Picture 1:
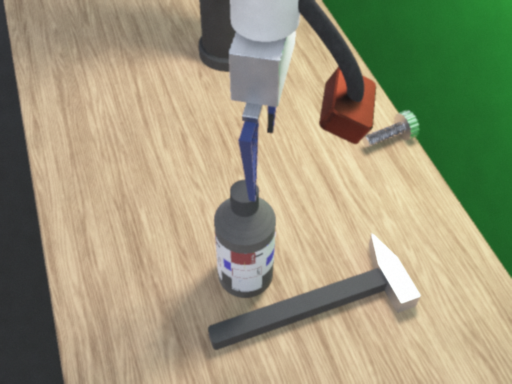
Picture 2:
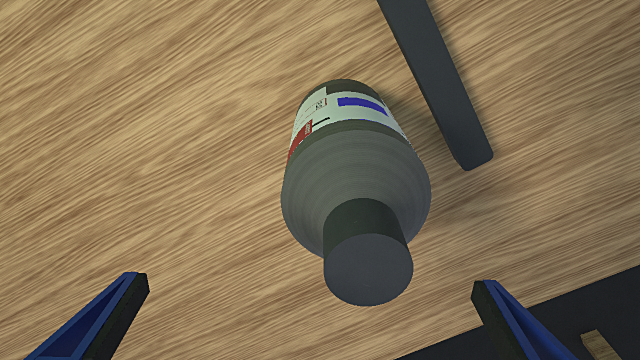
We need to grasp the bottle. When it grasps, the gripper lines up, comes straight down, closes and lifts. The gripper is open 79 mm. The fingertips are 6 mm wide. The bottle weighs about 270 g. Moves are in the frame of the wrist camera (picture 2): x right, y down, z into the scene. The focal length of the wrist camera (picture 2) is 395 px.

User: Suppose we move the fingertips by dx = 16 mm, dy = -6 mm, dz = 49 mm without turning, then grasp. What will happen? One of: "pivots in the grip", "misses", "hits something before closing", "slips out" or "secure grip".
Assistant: secure grip

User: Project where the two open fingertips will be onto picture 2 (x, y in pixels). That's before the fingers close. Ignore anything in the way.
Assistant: [249, 232] and [464, 237]

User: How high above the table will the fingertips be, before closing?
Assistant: 130 mm

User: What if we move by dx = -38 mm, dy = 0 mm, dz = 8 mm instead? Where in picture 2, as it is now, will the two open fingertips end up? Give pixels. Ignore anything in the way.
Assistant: [19, 273] and [318, 280]

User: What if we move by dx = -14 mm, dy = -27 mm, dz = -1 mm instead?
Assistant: [90, 169] and [415, 177]
